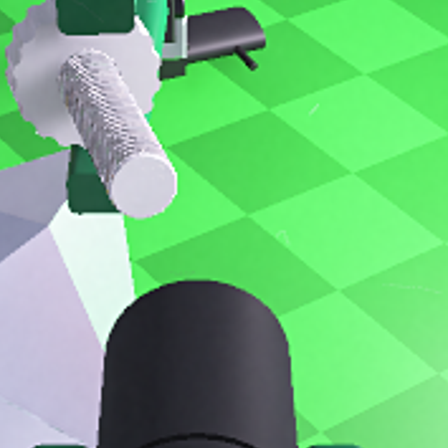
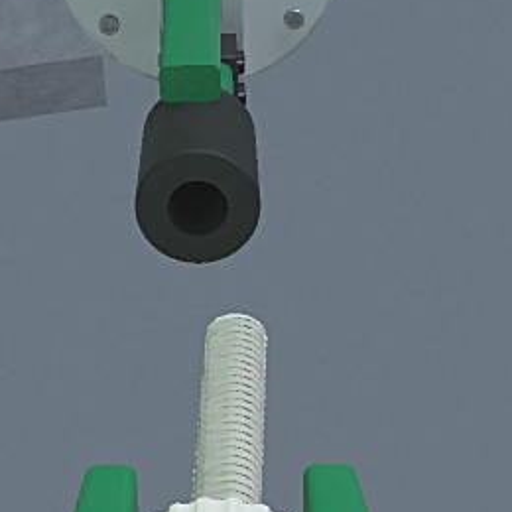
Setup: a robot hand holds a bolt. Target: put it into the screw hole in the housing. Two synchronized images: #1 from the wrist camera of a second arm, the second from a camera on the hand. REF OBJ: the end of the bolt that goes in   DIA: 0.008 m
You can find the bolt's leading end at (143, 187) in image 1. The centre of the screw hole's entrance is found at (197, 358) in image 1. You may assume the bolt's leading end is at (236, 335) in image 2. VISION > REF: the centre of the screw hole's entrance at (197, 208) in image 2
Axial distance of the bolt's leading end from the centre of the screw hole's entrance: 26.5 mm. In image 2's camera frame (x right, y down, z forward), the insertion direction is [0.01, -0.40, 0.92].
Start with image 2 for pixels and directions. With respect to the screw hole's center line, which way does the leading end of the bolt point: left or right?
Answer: right
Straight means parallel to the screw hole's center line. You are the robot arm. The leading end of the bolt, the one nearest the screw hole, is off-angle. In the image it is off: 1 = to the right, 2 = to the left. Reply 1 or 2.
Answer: 1
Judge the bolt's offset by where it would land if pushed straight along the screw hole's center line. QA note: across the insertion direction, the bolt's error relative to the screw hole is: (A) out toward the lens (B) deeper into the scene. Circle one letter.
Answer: B
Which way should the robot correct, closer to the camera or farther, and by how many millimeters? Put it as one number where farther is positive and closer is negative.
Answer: -5.8 mm
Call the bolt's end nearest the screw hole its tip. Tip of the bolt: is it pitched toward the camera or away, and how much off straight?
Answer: Toward, 13°
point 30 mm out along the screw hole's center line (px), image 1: (197, 212)
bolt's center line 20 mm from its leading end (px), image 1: (109, 121)
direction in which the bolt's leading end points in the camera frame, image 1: [0.23, 0.34, -0.91]
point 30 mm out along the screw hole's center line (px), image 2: (195, 309)
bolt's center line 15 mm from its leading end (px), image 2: (231, 420)
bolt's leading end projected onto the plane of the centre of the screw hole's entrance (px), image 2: (233, 244)
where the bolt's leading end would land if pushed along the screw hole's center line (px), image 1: (136, 314)
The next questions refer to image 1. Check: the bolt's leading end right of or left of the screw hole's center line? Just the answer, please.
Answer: left
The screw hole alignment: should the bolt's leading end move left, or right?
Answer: right
